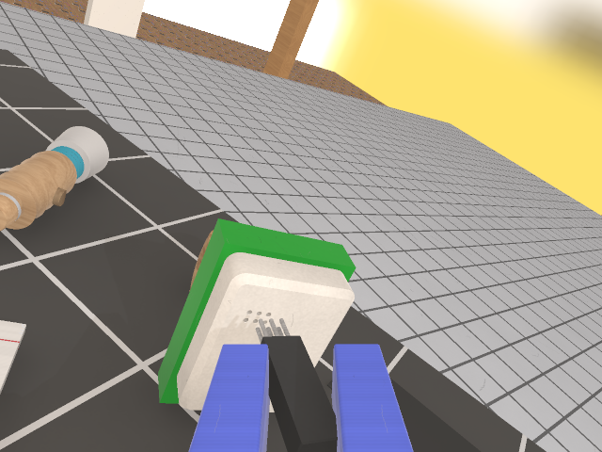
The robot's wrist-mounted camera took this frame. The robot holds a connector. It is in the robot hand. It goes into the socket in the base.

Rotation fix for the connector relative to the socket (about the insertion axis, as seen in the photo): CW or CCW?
CW
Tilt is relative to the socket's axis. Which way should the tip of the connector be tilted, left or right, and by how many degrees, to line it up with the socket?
Right, 3 degrees
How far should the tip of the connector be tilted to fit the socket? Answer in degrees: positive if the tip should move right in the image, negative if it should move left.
+3°
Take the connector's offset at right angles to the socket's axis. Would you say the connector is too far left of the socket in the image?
No
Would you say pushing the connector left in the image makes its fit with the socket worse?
No
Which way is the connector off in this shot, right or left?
It's off to the right.
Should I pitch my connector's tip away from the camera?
Yes.
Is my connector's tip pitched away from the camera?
No.
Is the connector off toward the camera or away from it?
toward
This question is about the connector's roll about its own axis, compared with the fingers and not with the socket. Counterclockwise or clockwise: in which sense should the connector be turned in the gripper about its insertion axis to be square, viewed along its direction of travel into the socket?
Counterclockwise
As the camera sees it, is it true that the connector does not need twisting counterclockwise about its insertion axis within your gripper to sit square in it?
No
